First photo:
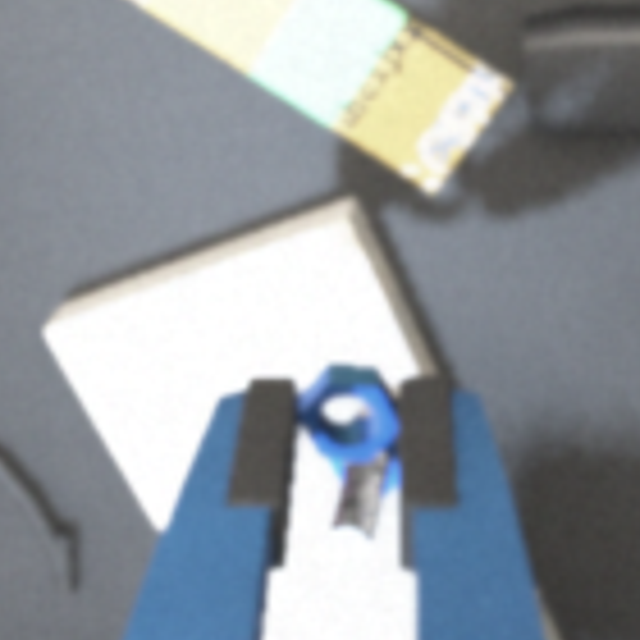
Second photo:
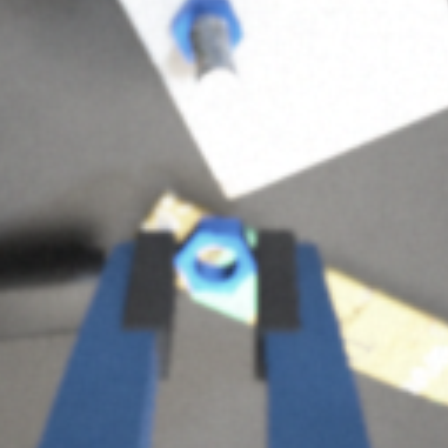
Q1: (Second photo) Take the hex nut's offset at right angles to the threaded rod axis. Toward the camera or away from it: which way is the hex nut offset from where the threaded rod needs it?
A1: Away
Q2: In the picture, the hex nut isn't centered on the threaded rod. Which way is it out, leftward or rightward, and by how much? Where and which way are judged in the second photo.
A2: Leftward, 3.9 mm
